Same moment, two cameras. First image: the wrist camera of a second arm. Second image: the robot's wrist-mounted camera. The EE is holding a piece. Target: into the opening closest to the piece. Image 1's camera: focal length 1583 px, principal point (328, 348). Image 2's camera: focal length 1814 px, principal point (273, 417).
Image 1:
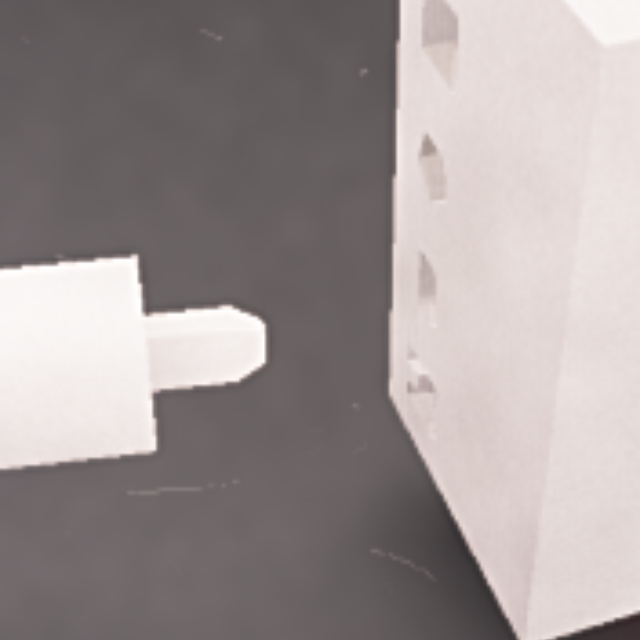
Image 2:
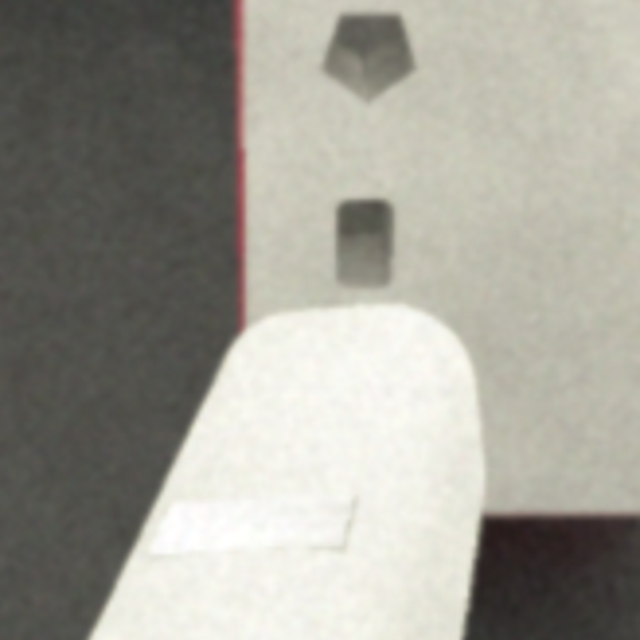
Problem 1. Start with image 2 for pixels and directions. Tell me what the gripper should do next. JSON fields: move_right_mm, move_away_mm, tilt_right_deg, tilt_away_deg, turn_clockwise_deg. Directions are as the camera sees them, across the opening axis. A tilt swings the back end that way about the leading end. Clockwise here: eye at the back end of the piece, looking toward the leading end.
{"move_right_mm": 0.2, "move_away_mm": -1.8, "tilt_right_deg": 10, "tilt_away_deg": 2, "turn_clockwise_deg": 9}
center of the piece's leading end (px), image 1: (263, 341)
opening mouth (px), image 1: (427, 289)
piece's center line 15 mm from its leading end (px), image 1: (138, 354)
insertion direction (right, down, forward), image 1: [0.94, -0.24, 0.23]
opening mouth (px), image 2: (364, 244)
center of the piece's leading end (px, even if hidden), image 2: (376, 357)
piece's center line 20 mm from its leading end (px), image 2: (343, 466)
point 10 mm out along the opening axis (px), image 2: (369, 286)
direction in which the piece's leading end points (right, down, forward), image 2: [0.17, -0.44, 0.88]
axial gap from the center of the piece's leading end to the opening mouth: 21 mm
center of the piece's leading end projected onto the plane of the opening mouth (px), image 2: (365, 261)
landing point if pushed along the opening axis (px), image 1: (426, 300)
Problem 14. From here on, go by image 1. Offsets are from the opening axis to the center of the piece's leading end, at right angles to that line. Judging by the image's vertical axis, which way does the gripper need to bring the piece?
Up
